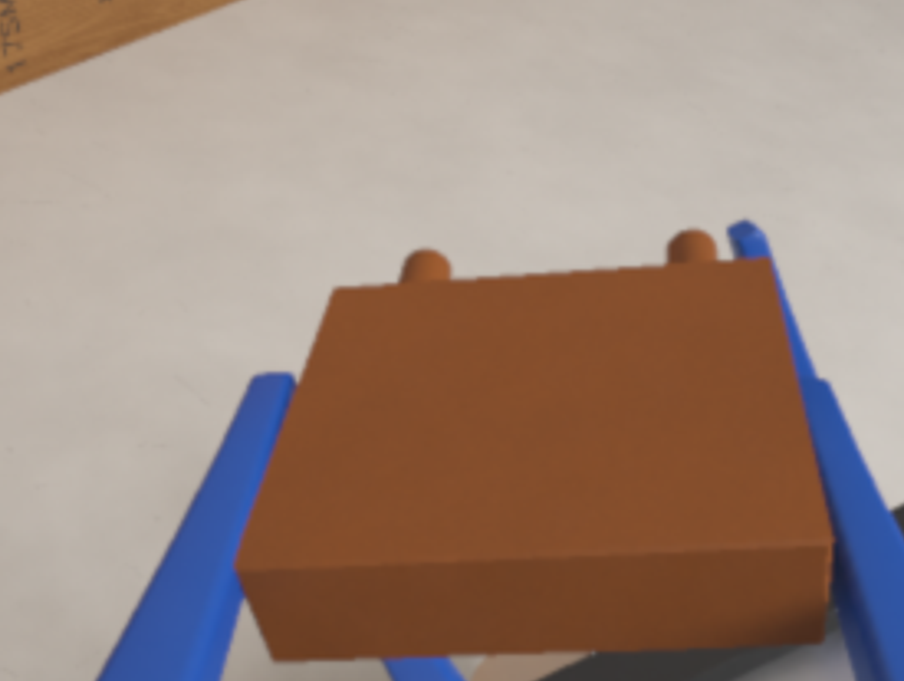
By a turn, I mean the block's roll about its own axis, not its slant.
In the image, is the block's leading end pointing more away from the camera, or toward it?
Away
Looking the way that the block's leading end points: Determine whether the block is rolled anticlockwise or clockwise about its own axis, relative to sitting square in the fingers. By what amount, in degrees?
Anticlockwise, 7°
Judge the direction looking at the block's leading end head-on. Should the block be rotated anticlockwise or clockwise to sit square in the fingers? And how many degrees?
Anticlockwise, 7°
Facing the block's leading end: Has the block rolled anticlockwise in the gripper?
No
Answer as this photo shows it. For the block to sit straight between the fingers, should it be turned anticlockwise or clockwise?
Clockwise
